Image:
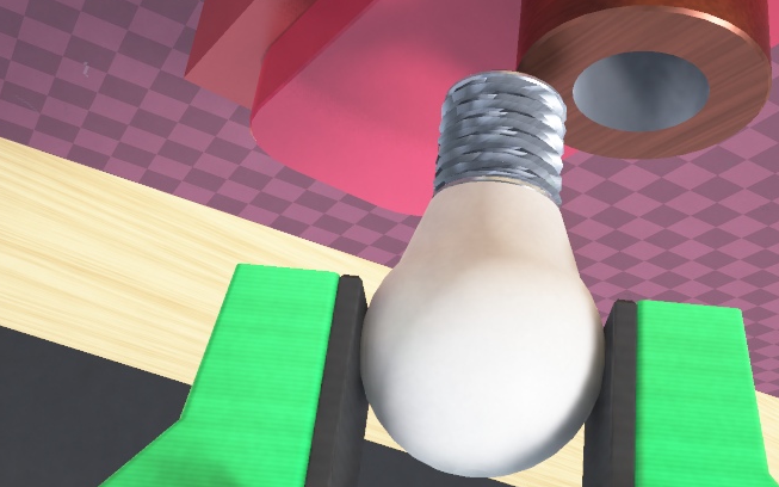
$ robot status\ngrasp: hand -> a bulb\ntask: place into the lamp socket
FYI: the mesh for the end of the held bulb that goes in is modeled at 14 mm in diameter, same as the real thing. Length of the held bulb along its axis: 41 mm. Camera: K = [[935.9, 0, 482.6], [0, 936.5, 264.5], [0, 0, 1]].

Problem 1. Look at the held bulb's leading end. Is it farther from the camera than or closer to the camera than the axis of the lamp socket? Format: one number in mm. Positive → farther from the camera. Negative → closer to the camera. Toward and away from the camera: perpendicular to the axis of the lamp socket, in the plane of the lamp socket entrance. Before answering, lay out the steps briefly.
Leading end at [504, 105], lamp socket at [640, 93]
Gap along the axis ≈ 3.2 mm
Pushed straight in, it lands at [506, 81]
Its miss has a component of 7.5 px closer to the camera
Scale that way ≈ 5.35 px/mm
Offset = 7.5 / 5.35 = 1.4 mm
=> -1.4
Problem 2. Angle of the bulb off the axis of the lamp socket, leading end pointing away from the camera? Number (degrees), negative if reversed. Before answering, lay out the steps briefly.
If it were straight, the bulb would be seen about 55° from end-on
It's seen about 55° from end-on
Its rear end leans 55 - 55 = 0°
=> 0
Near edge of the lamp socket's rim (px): [647, 51]
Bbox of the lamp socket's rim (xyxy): [573, 51, 709, 131]
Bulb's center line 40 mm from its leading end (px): [472, 461]
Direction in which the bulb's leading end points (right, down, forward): [0.08, -0.90, 0.43]
